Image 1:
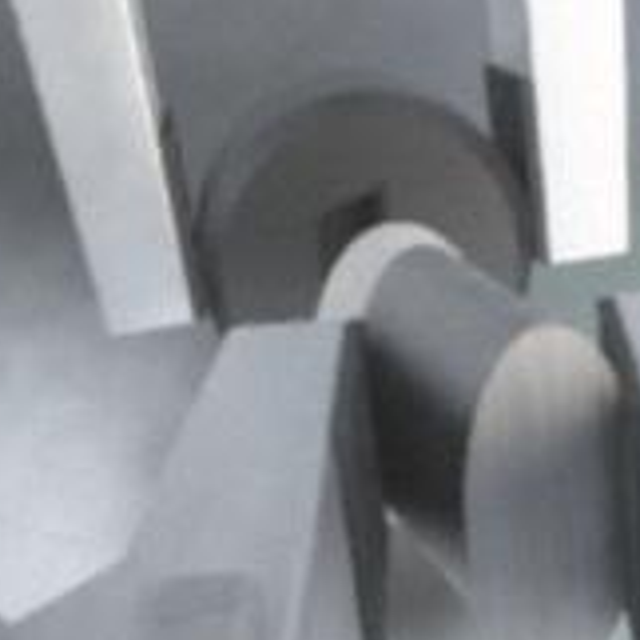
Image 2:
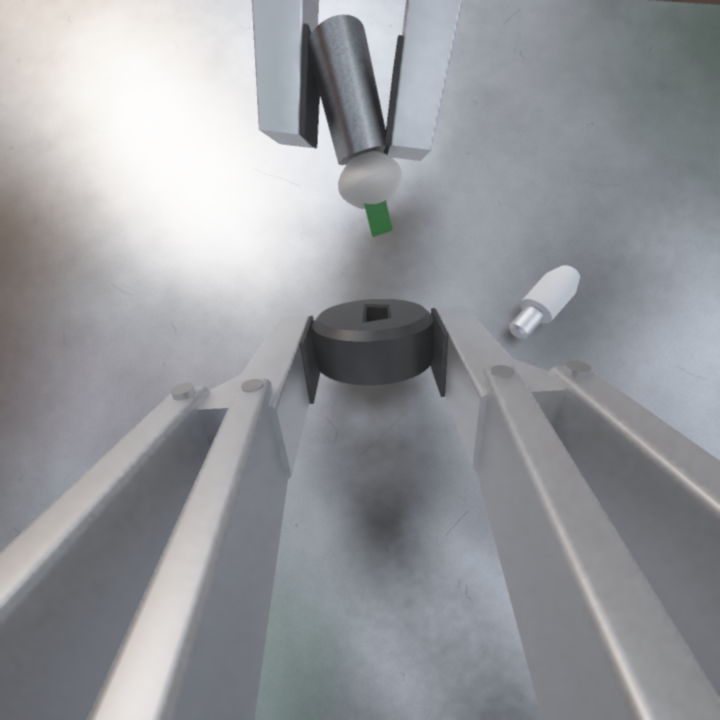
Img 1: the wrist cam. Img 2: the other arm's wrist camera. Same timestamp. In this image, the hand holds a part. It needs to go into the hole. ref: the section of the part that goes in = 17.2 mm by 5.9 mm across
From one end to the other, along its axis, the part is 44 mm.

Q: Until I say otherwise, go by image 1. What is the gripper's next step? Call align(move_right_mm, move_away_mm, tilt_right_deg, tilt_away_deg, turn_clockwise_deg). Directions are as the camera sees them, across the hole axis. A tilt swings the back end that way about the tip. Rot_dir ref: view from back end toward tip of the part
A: align(2.0, 2.3, -12, -2, 1)
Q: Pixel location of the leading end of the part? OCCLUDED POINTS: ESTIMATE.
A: [362, 338]
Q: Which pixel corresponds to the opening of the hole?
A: [359, 277]
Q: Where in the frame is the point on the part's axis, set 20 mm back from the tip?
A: [436, 404]
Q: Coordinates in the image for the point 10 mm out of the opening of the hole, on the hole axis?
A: [370, 305]
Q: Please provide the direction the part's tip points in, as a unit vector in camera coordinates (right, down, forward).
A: [-0.39, -0.40, 0.83]
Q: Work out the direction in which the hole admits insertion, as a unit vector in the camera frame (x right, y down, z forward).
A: [-0.20, -0.46, 0.87]
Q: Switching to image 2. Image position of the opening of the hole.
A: [376, 311]
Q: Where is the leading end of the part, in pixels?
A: [381, 231]
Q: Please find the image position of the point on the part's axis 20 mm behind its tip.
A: [363, 154]
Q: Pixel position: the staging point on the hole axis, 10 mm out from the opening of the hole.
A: [375, 280]
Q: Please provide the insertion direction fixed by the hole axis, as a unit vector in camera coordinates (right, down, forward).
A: [0.07, 0.91, 0.41]
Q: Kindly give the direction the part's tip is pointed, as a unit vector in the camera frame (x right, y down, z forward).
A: [0.27, 0.87, 0.41]
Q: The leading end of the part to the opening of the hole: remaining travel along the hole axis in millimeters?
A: 24.4 mm
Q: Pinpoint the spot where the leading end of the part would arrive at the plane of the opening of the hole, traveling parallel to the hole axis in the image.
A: [384, 312]
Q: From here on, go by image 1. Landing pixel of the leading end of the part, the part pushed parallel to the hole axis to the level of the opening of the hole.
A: [335, 265]
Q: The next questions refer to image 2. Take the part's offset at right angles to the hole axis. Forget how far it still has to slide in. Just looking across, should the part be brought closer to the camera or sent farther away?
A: farther away
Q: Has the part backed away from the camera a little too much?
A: No
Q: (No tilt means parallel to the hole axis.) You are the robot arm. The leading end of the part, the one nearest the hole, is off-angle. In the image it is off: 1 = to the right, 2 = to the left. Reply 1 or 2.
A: 1
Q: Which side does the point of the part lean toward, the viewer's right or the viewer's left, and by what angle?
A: The viewer's right, 12°
